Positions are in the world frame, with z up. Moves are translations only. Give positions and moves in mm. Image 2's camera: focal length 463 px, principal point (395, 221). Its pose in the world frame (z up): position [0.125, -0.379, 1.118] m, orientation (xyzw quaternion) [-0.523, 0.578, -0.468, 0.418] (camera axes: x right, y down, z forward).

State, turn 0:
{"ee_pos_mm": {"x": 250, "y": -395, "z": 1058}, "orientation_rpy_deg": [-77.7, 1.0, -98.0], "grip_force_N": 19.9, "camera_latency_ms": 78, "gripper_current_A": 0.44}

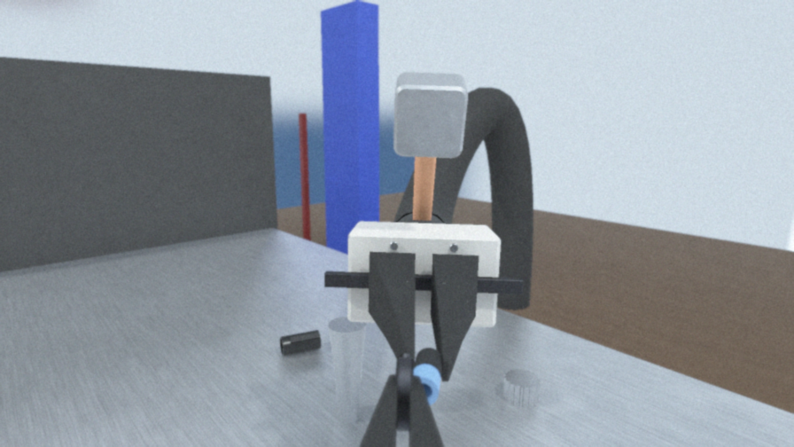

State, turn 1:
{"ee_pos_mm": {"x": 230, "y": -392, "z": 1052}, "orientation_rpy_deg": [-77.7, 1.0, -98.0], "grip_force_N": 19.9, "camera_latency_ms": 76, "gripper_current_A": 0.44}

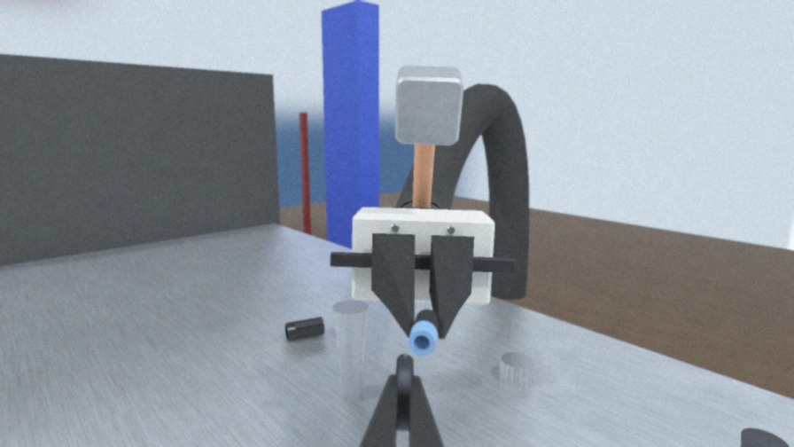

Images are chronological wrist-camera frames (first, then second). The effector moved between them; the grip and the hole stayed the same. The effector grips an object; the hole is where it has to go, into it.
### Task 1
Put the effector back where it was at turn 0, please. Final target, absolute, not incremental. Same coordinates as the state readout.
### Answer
{"x": 250, "y": -395, "z": 1058}

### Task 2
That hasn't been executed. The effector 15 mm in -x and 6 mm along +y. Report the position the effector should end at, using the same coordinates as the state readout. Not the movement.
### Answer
{"x": 215, "y": -386, "z": 1052}
